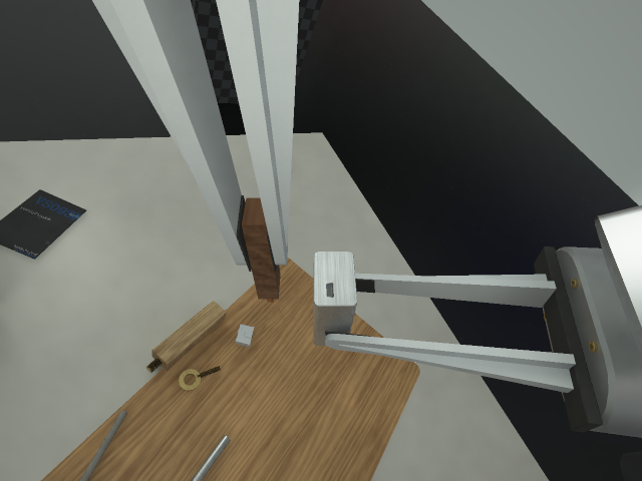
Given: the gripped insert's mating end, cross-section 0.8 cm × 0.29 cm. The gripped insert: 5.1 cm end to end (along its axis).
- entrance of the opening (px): (329, 289)
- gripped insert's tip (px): (271, 295)
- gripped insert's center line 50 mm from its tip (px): (257, 214)
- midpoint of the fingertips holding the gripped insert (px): (264, 253)
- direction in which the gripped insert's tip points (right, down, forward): [-0.02, 0.65, 0.76]
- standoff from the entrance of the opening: 22.7 mm
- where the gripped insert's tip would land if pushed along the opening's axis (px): (275, 318)
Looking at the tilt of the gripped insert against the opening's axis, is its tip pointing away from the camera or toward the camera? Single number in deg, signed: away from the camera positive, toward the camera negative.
-3.0
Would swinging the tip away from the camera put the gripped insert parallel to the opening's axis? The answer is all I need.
yes
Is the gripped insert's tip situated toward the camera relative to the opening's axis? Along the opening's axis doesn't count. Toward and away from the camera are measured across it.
yes
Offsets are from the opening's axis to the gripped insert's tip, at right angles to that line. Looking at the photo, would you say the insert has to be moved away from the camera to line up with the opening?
Yes
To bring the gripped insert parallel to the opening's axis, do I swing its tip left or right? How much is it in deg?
left, 0.5°
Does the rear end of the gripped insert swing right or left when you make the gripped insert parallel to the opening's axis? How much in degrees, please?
right, 0.5°
